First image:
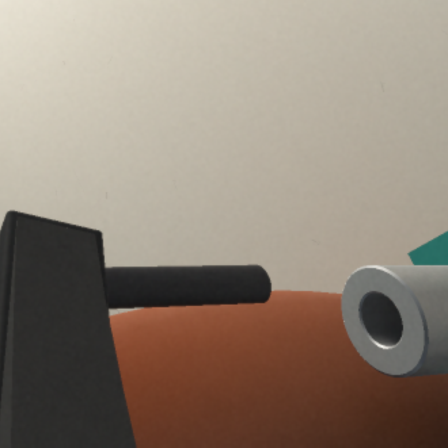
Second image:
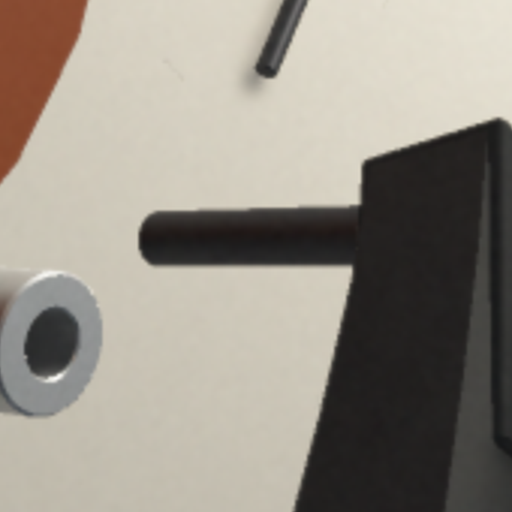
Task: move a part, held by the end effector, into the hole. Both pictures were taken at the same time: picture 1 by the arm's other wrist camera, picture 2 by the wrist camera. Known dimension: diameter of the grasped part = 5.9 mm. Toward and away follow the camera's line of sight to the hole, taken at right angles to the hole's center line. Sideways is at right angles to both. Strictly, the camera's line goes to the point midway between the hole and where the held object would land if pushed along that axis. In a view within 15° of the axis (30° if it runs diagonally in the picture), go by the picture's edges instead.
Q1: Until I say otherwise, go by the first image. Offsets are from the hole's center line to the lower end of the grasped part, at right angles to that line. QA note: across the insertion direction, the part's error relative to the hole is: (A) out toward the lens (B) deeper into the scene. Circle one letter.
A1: B
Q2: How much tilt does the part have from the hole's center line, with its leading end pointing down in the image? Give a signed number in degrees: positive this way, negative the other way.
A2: -1
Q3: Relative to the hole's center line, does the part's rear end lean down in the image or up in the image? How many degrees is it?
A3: Down, 1°
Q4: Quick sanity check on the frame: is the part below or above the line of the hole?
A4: Above
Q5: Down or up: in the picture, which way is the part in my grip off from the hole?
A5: up
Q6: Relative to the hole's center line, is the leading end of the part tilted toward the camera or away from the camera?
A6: Toward
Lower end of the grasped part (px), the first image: (262, 283)
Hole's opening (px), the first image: (380, 319)
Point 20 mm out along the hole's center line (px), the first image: (285, 323)
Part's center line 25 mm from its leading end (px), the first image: (132, 287)
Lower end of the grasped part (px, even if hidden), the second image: (153, 238)
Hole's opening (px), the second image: (52, 343)
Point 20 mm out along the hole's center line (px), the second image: (191, 357)
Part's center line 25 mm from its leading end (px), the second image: (339, 235)
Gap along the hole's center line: 13.7 mm
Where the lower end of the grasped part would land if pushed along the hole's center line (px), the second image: (61, 234)
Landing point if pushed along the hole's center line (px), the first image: (321, 283)
